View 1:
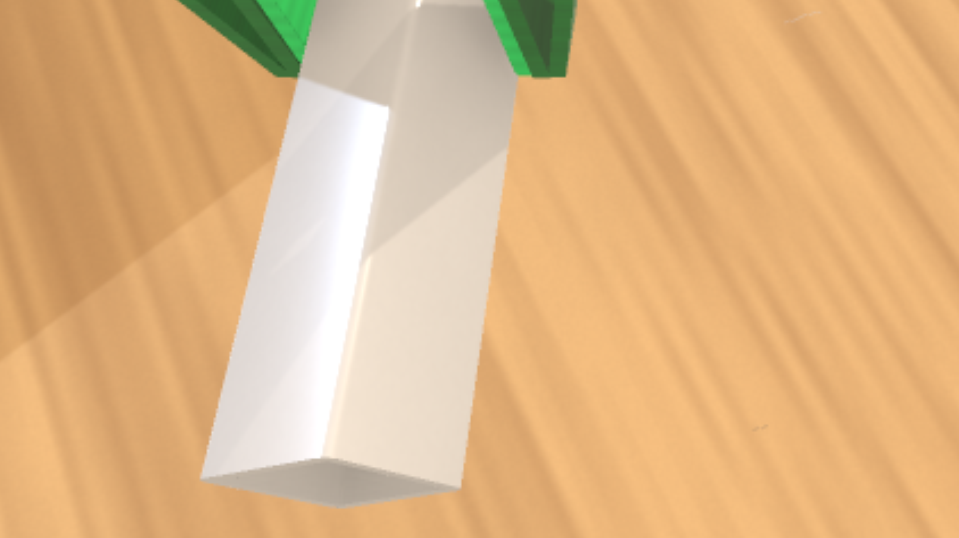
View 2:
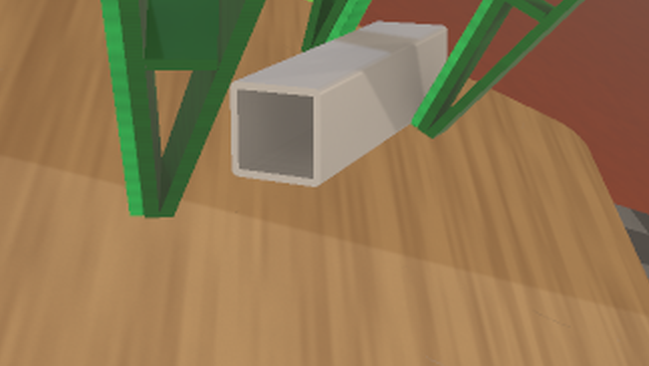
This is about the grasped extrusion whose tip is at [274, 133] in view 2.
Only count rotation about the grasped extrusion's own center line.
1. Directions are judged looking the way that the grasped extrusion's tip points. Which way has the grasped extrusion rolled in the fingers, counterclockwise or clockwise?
clockwise
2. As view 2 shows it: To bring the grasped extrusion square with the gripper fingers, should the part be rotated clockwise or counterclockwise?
clockwise
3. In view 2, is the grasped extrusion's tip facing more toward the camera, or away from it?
toward
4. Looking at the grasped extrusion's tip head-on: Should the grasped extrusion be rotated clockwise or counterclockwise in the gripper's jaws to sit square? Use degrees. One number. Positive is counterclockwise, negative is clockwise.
-28
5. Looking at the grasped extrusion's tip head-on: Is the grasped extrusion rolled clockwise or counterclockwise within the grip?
counterclockwise
